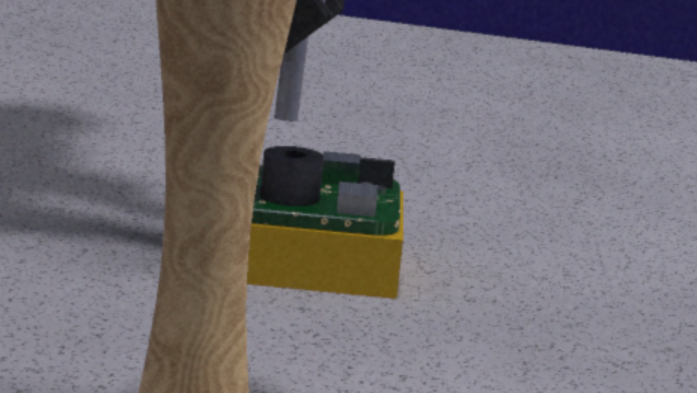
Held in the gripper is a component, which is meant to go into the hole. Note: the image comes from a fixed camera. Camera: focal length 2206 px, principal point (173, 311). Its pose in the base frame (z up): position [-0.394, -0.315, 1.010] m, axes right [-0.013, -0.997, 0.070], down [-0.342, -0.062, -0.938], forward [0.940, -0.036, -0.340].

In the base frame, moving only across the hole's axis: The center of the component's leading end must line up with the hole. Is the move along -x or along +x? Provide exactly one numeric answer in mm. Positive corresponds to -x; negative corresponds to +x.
1.8
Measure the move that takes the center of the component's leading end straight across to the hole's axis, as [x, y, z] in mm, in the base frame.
[-1.8, -2.5, 0.0]
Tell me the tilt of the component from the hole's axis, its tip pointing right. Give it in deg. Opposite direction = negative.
-2
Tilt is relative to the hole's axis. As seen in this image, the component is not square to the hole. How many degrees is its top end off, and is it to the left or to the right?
2 degrees, to the right
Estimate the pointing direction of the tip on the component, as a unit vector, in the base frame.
[-0.06, 0.04, -1.00]
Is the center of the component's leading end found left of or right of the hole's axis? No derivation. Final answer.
left
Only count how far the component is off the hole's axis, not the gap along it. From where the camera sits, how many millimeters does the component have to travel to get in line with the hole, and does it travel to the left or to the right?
2.7 mm, to the right
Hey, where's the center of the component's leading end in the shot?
(285, 119)
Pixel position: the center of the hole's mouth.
(293, 154)
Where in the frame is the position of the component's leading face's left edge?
(274, 117)
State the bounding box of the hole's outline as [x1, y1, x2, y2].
[280, 150, 307, 157]
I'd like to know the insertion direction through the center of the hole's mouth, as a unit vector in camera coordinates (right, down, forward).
[-0.07, 0.94, 0.34]
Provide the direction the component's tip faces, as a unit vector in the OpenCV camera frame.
[-0.11, 0.95, 0.28]
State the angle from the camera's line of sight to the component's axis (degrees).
79
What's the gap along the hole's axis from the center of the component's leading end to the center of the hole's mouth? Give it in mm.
8.3 mm
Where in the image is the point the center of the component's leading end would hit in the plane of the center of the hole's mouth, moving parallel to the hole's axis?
(283, 151)
